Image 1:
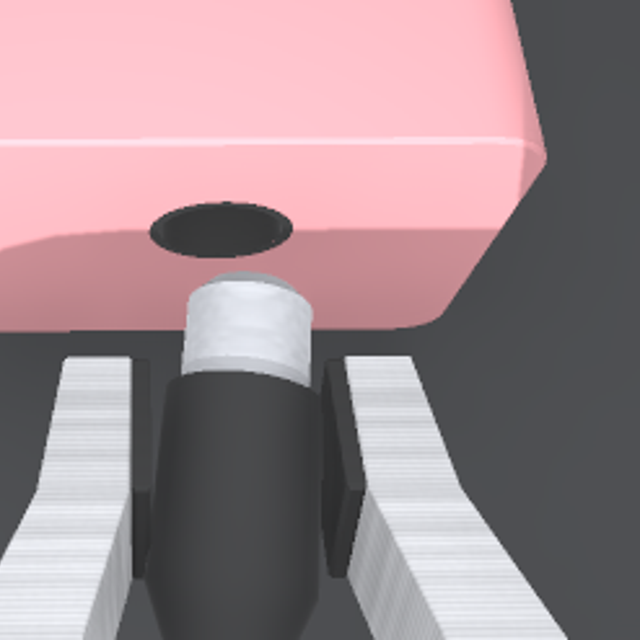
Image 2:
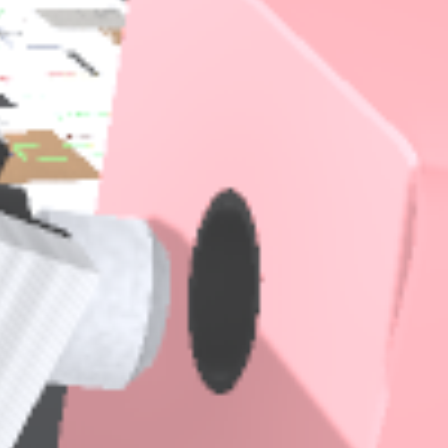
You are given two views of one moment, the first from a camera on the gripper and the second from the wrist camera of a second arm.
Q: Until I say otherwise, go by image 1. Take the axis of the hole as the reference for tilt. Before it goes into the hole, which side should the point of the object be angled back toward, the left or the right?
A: It should be angled back toward the left.
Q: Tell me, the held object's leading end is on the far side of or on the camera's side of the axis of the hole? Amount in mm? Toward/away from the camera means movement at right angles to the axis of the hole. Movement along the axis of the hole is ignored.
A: far side, 0.4 mm
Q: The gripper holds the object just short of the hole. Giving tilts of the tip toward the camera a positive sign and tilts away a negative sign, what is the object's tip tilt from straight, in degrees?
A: -4°
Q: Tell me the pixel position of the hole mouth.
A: (221, 231)
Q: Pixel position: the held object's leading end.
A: (251, 289)
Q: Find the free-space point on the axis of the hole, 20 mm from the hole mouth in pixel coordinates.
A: (228, 384)
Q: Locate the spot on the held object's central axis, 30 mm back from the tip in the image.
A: (234, 540)
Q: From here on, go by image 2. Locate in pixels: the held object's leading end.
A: (154, 307)
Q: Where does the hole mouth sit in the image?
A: (223, 292)
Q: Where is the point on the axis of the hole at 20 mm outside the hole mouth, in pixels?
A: (20, 292)
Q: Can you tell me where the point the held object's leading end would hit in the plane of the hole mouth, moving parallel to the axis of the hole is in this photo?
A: (234, 307)
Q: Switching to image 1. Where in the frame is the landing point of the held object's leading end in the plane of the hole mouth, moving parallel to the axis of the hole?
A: (247, 231)
